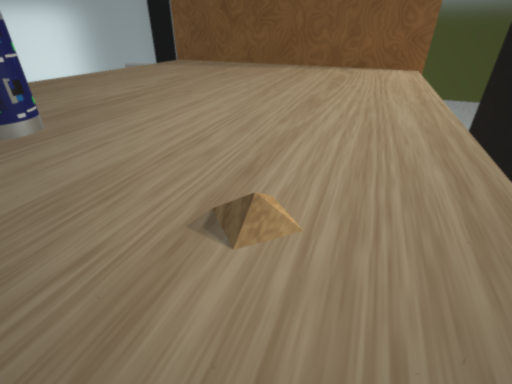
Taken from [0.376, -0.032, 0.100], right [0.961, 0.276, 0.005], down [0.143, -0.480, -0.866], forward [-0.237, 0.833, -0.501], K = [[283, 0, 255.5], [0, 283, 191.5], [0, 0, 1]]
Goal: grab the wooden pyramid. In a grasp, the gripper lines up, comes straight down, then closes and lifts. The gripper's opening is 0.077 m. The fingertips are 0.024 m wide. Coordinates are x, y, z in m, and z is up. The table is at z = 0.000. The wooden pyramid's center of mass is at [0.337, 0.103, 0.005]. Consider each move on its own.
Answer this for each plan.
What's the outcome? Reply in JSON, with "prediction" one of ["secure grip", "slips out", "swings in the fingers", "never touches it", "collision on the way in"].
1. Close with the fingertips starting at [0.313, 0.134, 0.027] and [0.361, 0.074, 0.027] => {"prediction": "never touches it"}
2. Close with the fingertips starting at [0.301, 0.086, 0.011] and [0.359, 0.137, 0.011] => {"prediction": "slips out"}
